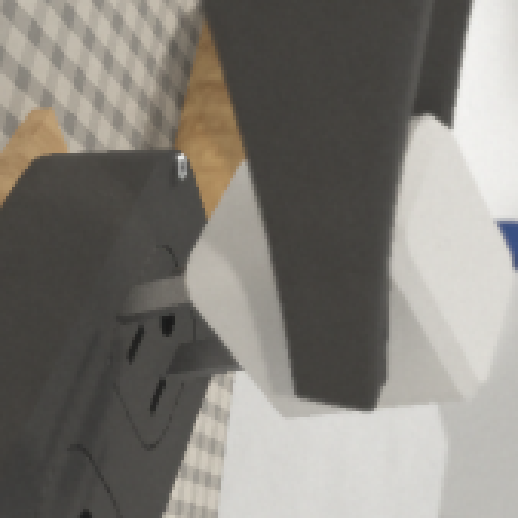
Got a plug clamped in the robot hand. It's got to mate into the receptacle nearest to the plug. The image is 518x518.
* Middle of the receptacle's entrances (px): (156, 346)
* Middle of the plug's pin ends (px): (161, 310)
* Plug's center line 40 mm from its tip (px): (399, 264)
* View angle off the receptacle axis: 66°
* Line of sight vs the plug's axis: 50°
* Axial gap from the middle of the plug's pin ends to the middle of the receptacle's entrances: 5.6 mm
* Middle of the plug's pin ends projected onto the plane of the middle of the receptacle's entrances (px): (128, 309)
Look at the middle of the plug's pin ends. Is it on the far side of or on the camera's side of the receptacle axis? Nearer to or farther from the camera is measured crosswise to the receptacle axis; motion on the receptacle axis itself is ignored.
Camera's side
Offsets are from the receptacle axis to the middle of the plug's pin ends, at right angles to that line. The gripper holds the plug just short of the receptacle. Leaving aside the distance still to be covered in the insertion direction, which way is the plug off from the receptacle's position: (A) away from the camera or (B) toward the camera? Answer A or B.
B
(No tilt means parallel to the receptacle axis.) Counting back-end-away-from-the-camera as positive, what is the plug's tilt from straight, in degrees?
-17 degrees
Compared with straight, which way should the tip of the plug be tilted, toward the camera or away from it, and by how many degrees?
Toward the camera, 17°
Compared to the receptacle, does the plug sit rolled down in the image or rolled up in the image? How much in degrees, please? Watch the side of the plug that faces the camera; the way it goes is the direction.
0°
